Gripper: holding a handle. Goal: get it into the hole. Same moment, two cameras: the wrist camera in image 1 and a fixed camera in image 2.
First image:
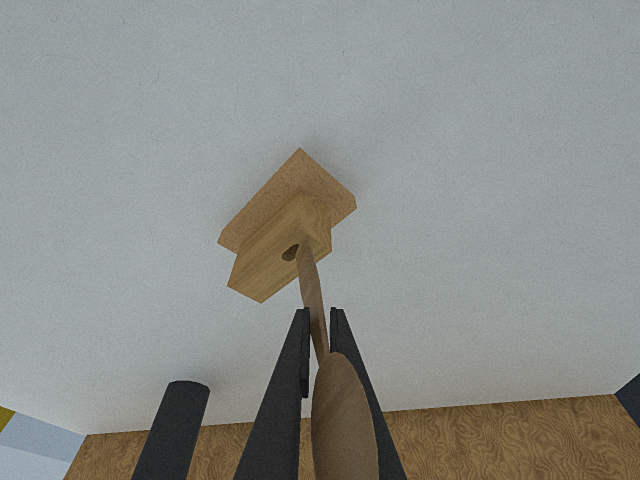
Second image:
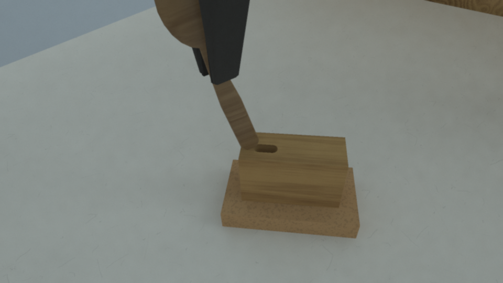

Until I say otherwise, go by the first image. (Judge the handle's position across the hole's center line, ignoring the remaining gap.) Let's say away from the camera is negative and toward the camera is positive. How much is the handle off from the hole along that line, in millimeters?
+8 mm
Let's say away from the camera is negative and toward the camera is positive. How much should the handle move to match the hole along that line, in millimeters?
-8 mm
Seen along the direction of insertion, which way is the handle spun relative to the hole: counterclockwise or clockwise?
It's spun counterclockwise.
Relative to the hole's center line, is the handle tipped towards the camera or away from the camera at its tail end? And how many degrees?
15 degrees towards
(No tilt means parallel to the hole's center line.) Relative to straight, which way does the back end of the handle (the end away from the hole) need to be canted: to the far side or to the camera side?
Far side
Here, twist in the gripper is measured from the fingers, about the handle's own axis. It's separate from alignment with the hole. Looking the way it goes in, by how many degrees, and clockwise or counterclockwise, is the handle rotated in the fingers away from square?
It's rotated 25° clockwise away from square.
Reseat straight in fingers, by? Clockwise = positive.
-25°
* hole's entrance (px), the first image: (292, 253)
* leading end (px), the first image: (302, 245)
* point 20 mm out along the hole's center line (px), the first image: (289, 279)
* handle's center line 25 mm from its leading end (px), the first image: (306, 269)
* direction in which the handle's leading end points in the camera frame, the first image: [-0.15, -0.45, 0.88]
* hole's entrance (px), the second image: (265, 148)
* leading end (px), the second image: (251, 146)
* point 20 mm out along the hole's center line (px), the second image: (265, 125)
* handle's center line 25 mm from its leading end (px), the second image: (239, 120)
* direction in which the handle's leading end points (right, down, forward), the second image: [0.31, 0.68, 0.66]
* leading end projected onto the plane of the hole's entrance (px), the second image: (251, 148)
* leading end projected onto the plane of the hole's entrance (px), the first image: (302, 243)
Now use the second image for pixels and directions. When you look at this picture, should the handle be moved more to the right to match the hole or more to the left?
right
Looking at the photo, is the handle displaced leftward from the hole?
Yes
